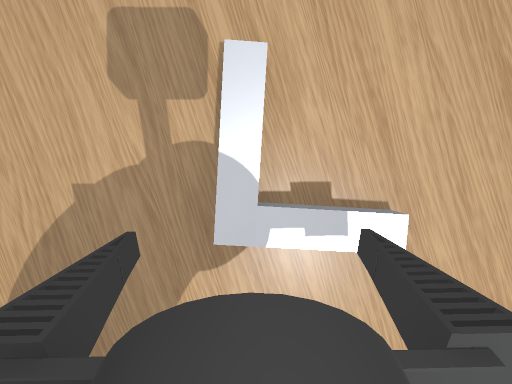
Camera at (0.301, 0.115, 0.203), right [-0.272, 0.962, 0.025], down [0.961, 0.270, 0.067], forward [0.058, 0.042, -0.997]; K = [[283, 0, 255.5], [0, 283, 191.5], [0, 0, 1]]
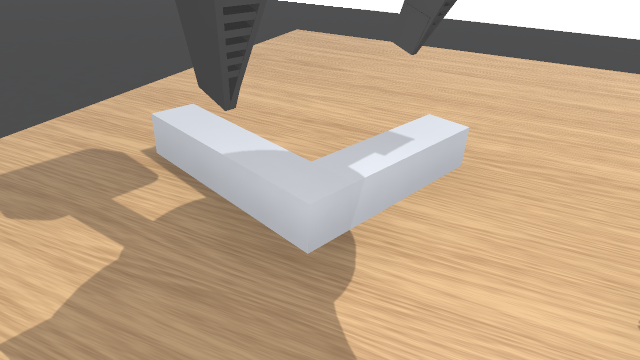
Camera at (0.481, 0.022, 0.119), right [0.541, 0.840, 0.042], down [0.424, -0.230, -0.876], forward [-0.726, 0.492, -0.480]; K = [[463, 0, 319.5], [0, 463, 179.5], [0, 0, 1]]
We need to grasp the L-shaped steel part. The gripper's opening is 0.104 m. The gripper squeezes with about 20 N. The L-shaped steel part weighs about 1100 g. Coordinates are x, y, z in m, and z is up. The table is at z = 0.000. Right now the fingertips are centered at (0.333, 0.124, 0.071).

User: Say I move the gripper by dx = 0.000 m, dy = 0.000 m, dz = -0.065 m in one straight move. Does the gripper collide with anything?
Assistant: Yes

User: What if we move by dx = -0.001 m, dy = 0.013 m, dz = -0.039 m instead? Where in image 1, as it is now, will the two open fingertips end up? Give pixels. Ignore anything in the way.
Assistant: (184, 232) and (353, 230)

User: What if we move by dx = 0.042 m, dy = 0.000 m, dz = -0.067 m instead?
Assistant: (160, 276) and (305, 273)

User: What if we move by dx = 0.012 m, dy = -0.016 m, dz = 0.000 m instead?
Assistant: (98, 259) and (320, 256)

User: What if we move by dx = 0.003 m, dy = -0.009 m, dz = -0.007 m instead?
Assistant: (125, 241) and (335, 238)

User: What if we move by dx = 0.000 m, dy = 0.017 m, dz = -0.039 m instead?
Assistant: (190, 235) and (360, 233)

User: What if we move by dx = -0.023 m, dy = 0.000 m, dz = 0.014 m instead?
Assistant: (138, 198) and (388, 196)

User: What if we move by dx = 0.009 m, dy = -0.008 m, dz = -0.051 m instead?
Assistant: (153, 235) and (313, 233)
